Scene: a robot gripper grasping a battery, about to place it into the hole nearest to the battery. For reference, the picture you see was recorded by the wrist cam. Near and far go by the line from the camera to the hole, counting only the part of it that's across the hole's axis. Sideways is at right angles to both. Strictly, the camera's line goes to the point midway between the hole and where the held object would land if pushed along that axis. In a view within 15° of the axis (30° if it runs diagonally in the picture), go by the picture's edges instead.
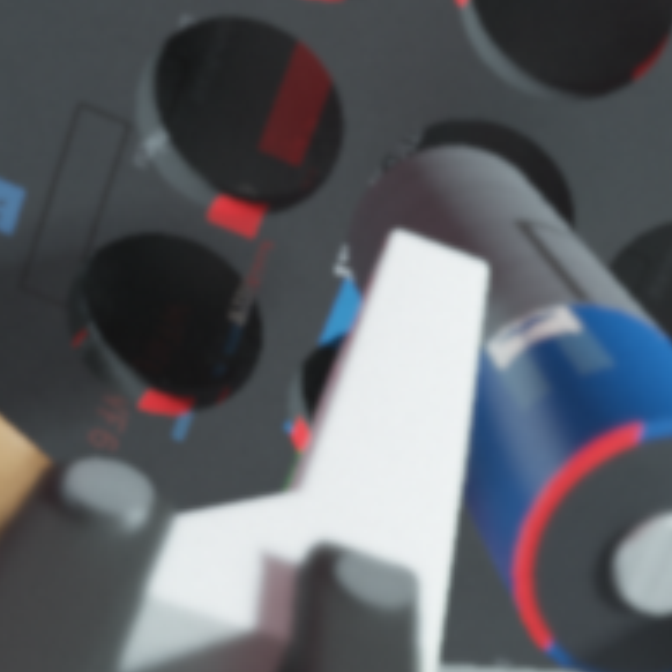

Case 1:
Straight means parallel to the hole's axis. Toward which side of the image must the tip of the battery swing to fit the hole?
Right
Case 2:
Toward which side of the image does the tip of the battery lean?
Left
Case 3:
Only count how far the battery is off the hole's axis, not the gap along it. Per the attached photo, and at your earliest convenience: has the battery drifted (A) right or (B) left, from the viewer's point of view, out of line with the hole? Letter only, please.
B
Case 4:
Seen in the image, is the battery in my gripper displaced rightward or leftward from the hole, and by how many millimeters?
Leftward, 2 mm
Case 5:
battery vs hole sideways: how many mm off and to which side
2 mm, left
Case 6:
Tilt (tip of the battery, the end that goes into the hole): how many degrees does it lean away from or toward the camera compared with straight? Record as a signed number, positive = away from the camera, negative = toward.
11°
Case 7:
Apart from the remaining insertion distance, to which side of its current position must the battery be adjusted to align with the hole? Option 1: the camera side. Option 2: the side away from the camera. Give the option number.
2
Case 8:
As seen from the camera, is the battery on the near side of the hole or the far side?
near
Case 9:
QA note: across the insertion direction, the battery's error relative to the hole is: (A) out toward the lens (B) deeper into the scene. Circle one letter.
A
